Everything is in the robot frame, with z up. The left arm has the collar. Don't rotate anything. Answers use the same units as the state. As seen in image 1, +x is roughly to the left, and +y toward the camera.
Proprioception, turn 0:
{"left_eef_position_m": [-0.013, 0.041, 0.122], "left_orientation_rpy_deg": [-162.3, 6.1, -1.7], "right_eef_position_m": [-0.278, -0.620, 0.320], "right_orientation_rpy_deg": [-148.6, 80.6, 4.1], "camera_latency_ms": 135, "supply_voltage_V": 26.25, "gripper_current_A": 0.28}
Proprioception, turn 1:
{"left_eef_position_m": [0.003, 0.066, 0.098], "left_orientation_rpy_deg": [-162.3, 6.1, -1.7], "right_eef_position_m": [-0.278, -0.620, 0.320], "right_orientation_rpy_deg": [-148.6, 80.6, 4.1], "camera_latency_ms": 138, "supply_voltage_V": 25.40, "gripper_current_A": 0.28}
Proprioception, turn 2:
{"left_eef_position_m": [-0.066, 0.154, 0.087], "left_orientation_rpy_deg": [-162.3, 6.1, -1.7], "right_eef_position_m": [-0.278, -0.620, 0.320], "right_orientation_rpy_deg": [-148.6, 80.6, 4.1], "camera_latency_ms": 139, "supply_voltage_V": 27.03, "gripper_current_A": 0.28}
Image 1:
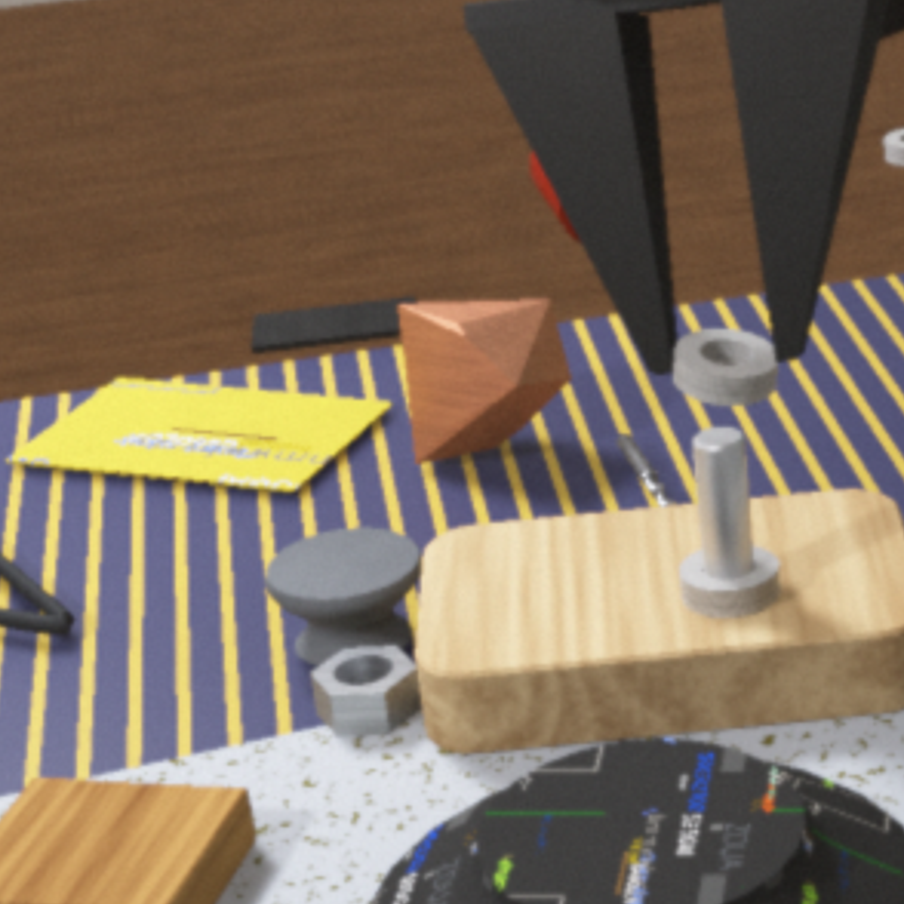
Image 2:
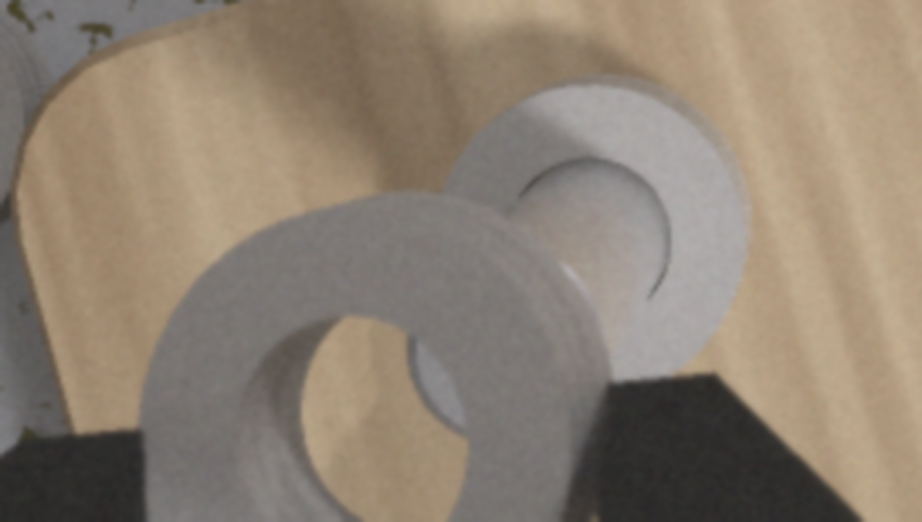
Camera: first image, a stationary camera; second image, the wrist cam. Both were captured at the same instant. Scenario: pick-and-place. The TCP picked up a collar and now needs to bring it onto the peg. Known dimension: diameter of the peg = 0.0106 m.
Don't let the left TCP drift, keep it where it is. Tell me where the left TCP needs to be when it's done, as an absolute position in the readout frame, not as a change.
[-0.066, 0.154, 0.087]
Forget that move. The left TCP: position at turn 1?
[0.003, 0.066, 0.098]
